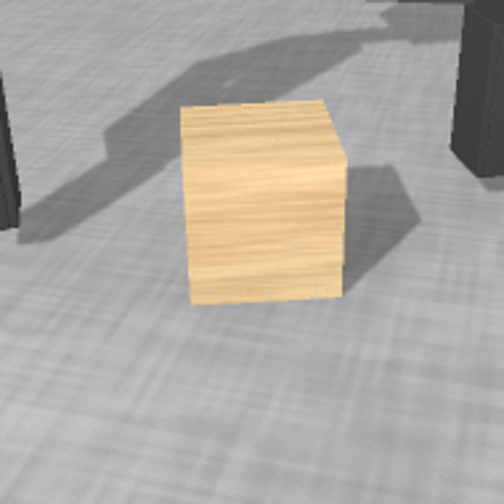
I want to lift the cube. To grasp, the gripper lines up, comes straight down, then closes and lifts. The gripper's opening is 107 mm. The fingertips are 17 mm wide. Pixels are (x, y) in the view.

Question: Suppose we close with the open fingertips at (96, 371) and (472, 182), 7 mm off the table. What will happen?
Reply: It slips out as the fingers close.
